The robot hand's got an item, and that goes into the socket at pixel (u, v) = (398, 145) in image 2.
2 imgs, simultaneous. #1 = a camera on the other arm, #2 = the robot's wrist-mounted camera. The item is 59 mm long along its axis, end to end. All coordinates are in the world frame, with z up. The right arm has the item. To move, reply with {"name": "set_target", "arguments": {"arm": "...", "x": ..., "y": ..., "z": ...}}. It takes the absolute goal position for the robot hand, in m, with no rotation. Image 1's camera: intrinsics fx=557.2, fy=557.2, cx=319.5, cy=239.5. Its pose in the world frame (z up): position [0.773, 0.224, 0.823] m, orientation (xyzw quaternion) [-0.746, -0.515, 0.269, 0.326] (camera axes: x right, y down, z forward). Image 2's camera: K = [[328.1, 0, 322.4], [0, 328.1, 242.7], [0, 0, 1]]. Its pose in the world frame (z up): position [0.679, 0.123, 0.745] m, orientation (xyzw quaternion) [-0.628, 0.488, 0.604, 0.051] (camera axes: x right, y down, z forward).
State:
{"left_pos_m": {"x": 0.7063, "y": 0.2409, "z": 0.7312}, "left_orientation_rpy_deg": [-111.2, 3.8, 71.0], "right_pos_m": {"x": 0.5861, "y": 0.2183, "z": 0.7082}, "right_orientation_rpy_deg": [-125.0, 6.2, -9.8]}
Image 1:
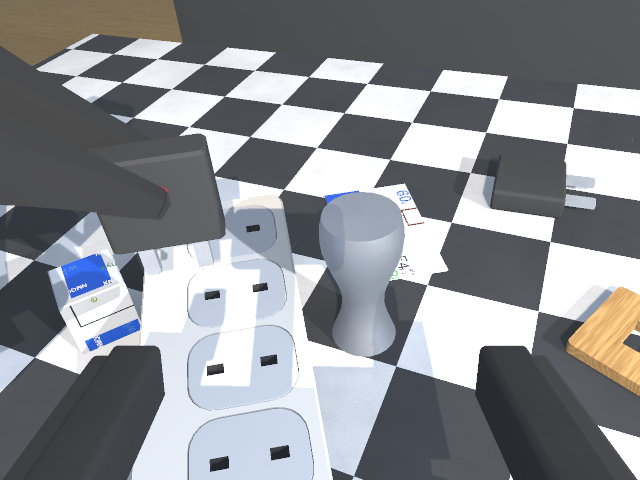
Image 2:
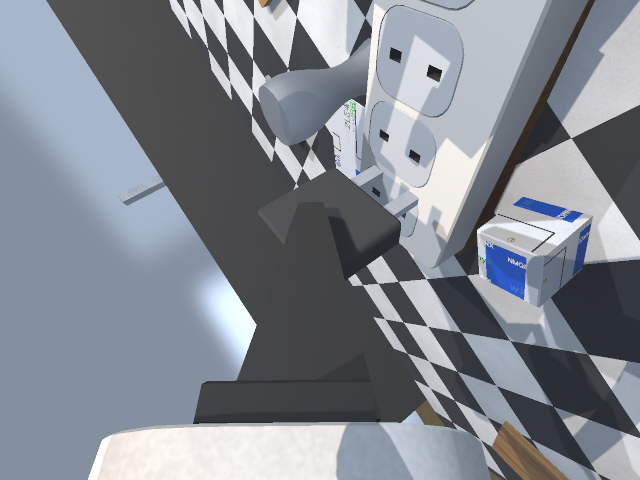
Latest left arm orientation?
[-111.2, 3.8, 71.0]
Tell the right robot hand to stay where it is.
{"name": "set_target", "arguments": {"arm": "right", "x": 0.5861, "y": 0.2183, "z": 0.7082}}
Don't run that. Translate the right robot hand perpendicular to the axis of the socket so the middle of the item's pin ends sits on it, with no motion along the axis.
{"name": "set_target", "arguments": {"arm": "right", "x": 0.5896, "y": 0.2383, "z": 0.7082}}
